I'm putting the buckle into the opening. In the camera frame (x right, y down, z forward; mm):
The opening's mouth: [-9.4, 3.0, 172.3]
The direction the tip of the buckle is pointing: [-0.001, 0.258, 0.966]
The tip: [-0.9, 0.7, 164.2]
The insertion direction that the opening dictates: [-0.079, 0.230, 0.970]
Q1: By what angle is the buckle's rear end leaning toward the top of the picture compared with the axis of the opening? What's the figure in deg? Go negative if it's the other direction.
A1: 1.6
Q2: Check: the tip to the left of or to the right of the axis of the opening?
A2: right
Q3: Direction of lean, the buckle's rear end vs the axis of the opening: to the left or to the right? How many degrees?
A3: 4.5° left
